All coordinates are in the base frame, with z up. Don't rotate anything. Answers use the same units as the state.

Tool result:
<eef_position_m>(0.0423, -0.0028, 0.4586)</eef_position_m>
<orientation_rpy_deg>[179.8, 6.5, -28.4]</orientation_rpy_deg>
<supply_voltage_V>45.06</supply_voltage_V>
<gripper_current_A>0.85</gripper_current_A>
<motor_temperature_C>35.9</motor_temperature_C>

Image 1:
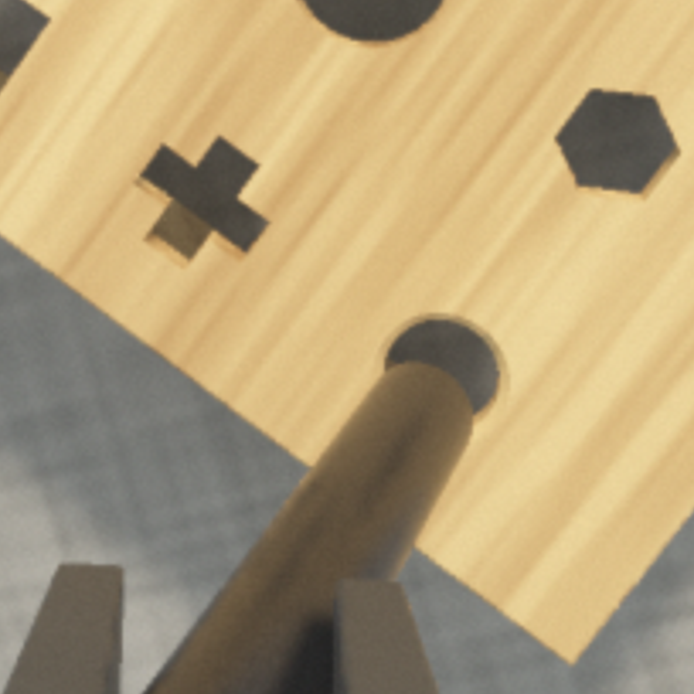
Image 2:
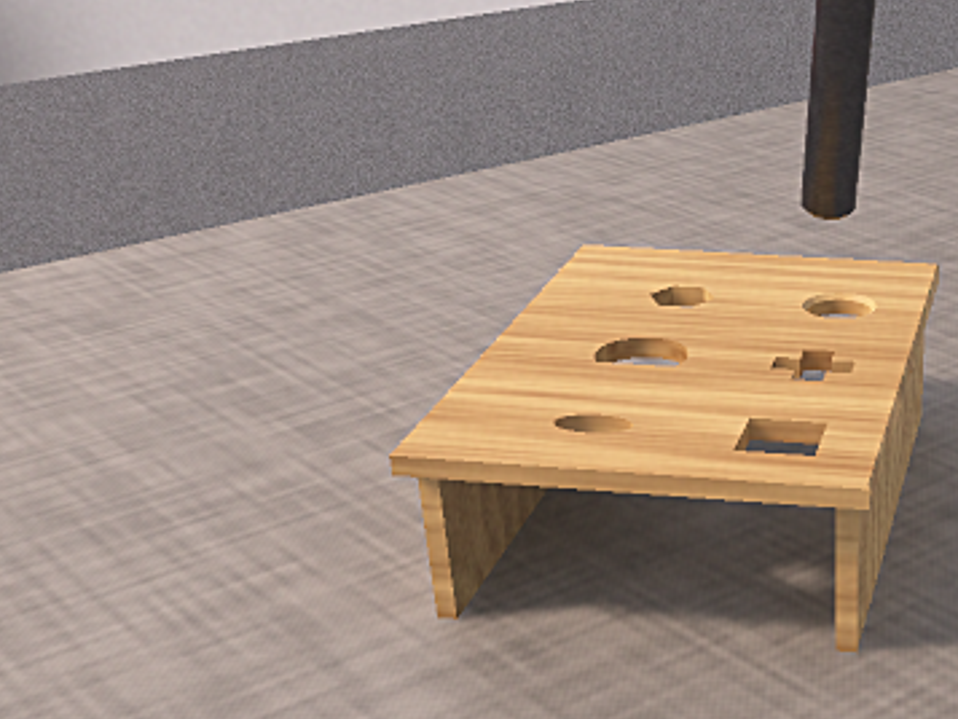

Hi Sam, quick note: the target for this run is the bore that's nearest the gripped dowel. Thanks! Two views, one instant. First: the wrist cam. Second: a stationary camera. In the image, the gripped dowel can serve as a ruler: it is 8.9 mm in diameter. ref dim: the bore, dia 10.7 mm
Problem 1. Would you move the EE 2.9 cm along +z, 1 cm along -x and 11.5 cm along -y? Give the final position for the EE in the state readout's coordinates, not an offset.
(0.0323, -0.1178, 0.4876)

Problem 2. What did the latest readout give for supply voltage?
45.06 V
